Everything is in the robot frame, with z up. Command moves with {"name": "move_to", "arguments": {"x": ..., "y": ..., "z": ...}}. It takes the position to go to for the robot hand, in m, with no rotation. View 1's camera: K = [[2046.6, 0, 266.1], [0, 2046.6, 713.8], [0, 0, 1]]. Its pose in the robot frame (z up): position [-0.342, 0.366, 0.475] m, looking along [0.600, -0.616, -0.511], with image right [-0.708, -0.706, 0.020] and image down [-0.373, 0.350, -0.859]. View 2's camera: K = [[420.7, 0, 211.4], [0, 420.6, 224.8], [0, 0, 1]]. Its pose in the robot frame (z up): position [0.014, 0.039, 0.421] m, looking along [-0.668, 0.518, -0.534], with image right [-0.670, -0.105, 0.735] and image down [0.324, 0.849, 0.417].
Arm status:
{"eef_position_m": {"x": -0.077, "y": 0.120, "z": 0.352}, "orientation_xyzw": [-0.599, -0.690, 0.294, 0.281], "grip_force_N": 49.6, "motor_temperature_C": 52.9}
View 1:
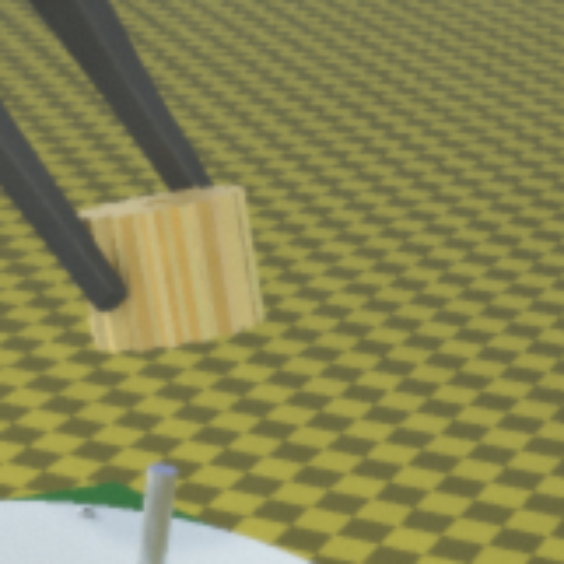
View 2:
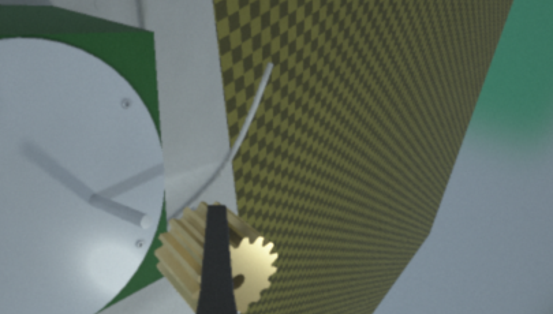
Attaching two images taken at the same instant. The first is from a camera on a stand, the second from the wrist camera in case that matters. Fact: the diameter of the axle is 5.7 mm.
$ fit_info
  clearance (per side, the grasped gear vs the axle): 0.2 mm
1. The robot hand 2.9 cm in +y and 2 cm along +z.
{"name": "move_to", "arguments": {"x": -0.077, "y": 0.149, "z": 0.372}}

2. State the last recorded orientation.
[-0.599, -0.690, 0.294, 0.281]
